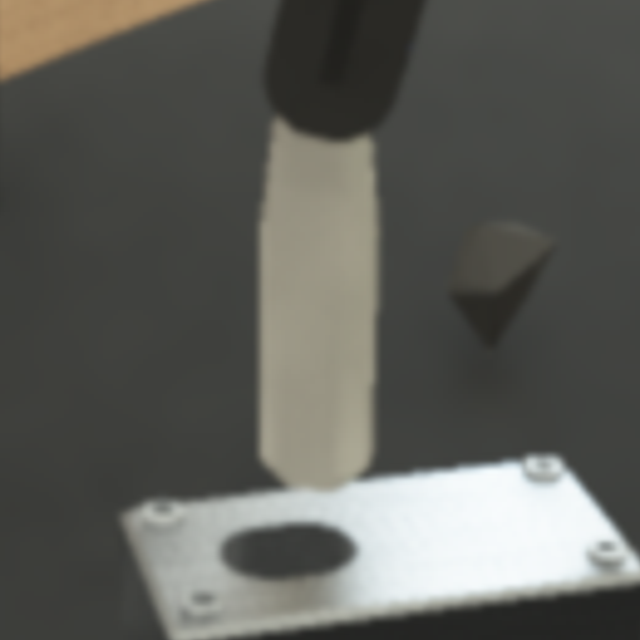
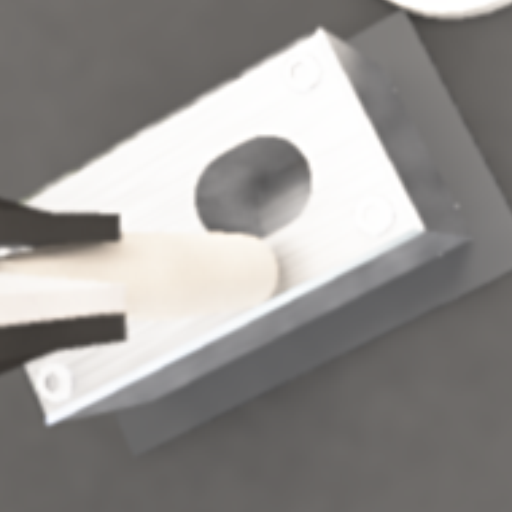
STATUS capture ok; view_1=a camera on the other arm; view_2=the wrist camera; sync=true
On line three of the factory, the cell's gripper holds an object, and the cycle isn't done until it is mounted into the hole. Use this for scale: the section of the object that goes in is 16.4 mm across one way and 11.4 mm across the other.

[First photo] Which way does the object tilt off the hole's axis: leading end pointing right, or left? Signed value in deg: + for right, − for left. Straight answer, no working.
+0.3

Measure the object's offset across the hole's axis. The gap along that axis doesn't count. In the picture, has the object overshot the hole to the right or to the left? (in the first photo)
It has overshot to the right.

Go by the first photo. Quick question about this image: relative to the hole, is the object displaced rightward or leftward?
It's displaced rightward.

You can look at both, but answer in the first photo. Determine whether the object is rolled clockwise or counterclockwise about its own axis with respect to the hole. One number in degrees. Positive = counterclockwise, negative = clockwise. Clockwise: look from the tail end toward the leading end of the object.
-31.4

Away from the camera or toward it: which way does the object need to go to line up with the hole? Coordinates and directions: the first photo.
toward

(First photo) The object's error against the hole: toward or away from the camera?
Away

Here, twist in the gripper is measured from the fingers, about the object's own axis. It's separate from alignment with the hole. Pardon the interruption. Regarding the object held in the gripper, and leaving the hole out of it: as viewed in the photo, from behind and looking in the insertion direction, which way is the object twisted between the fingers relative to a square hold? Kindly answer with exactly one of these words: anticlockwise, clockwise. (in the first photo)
clockwise

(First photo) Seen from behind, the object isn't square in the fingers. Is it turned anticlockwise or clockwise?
clockwise

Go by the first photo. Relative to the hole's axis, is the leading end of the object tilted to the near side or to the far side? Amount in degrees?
near side, 1.2 degrees
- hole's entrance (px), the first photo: [288, 550]
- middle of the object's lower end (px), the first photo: [315, 480]
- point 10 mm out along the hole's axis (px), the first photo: [289, 490]
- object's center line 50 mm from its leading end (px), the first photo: [321, 165]
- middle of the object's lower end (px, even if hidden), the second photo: [234, 270]
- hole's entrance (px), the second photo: [252, 190]
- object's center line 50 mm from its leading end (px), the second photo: [111, 277]
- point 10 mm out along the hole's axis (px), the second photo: [233, 186]
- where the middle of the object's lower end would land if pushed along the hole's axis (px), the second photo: [244, 270]
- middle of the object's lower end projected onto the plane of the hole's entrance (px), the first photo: [314, 508]

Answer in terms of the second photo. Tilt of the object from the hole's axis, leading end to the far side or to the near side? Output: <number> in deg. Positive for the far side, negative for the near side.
+0.6
